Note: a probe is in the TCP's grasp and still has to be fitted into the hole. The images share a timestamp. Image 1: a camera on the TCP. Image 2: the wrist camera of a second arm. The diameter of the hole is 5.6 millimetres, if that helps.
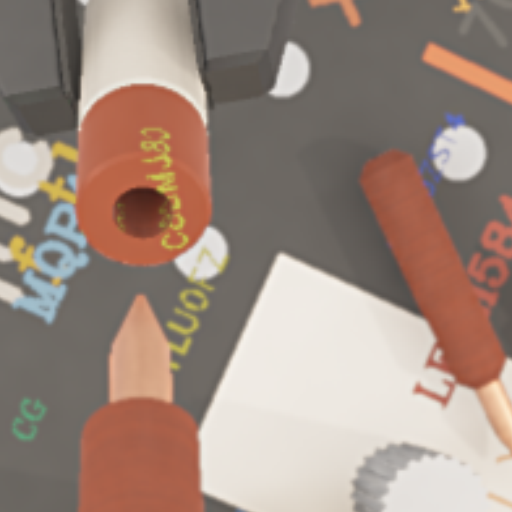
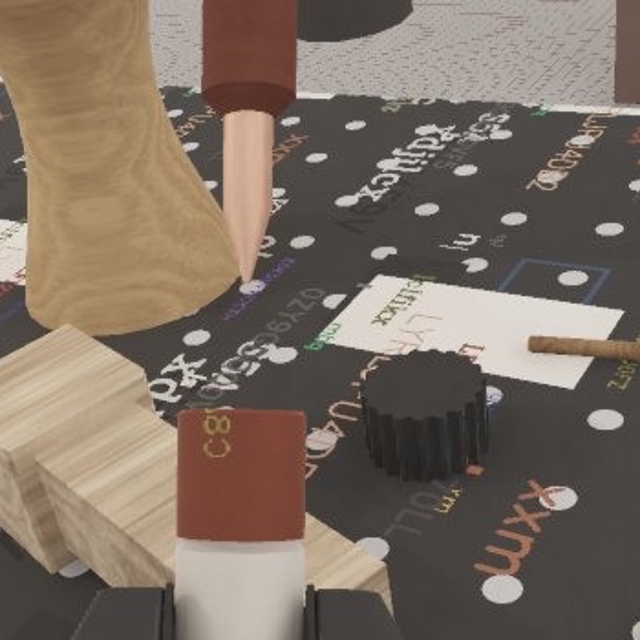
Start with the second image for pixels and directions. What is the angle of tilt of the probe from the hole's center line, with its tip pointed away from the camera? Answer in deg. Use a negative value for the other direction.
0
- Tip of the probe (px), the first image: x=140, y=298
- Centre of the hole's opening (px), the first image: x=143, y=213
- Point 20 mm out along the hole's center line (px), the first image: x=143, y=357
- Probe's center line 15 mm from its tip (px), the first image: x=140, y=418
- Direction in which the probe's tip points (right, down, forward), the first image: [0.00, -0.69, 0.72]
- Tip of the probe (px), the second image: x=246, y=282
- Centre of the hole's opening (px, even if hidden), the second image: x=242, y=411
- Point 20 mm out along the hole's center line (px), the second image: x=244, y=200
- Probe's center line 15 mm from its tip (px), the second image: x=248, y=124
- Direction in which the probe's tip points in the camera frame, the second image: [-0.01, 1.00, 0.01]
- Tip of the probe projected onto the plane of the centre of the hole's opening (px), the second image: x=244, y=411
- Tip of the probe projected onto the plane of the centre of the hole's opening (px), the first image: x=140, y=214
